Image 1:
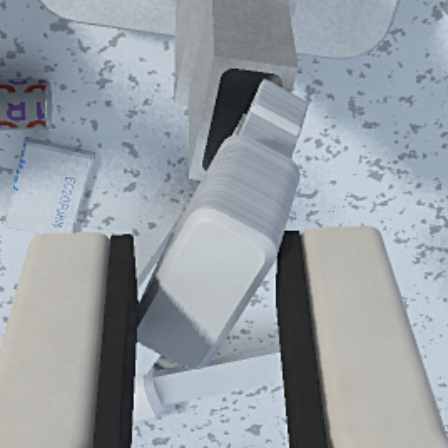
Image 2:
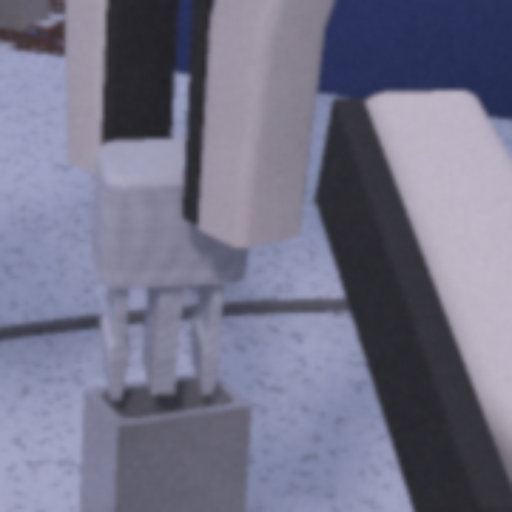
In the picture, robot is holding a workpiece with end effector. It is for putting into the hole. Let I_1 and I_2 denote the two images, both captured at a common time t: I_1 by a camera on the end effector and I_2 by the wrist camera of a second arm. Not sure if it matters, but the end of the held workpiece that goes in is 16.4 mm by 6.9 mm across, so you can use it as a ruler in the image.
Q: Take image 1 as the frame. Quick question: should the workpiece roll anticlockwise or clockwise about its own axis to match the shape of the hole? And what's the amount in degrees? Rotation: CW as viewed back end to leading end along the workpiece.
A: 14 deg anticlockwise
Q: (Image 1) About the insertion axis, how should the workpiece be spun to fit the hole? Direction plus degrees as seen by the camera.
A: CCW 14°
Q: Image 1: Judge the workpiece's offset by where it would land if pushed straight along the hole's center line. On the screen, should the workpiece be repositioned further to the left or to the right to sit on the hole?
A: It should be repositioned further to the left.
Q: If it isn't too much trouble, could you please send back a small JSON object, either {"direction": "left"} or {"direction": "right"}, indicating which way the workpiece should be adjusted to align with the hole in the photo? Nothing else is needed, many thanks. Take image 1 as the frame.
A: {"direction": "left"}
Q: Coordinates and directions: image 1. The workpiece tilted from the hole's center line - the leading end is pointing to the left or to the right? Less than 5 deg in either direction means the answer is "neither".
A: Right
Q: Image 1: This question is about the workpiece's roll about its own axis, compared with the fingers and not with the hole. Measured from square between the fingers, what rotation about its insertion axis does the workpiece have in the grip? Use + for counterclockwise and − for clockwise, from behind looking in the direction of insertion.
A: -26°
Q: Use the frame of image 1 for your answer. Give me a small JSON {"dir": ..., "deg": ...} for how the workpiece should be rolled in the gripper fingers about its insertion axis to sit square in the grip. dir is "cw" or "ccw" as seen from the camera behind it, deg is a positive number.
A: {"dir": "ccw", "deg": 26}
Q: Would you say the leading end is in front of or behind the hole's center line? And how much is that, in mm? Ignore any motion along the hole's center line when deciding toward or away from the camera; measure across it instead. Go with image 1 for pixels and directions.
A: 0.6 mm behind
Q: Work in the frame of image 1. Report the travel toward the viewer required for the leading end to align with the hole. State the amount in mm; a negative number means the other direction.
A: 0.6
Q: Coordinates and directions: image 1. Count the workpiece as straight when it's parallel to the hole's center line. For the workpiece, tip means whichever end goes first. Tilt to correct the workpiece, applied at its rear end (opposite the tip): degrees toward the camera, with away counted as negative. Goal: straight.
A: -10°
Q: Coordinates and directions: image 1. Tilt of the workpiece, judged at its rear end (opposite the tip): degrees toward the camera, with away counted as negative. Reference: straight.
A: 10°
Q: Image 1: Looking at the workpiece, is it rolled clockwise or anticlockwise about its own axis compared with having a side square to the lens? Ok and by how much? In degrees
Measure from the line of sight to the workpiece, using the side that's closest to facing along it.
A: 8 deg clockwise
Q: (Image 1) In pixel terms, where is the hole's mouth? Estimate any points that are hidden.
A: (241, 125)
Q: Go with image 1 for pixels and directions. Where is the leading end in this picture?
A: (262, 133)
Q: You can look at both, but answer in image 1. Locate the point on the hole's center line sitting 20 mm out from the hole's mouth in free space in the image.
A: (248, 220)
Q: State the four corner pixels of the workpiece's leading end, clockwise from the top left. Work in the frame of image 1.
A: (263, 78), (310, 102), (261, 185), (217, 161)
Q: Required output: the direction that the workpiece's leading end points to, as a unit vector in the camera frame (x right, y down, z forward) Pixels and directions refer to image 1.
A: [0.22, -0.45, 0.87]
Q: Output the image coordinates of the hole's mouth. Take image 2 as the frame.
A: (167, 397)
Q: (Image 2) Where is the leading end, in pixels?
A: (157, 379)
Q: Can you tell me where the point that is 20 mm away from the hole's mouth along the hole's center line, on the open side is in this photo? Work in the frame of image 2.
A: (173, 264)
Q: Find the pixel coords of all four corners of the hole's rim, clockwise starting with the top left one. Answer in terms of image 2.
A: (97, 392), (209, 375), (238, 402), (122, 420)
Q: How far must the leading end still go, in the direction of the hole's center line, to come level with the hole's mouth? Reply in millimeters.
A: 1.4 mm
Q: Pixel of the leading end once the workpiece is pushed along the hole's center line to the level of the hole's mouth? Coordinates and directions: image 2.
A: (157, 388)
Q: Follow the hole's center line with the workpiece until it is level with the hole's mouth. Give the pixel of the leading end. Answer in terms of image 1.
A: (261, 127)
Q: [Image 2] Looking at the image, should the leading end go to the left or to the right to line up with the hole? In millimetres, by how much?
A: 1.5 mm right
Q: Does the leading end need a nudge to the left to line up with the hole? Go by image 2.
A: No
